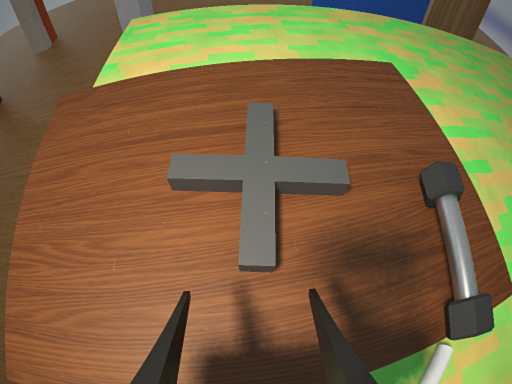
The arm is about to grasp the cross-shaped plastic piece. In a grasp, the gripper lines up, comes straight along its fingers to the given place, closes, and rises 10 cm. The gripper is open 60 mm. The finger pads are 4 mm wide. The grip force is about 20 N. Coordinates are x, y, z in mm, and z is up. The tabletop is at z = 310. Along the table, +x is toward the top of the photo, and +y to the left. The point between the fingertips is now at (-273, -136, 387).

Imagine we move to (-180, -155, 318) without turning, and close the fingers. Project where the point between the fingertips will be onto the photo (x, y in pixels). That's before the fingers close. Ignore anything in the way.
(272, 197)

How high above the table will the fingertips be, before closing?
8 mm

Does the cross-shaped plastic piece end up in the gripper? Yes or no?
Yes
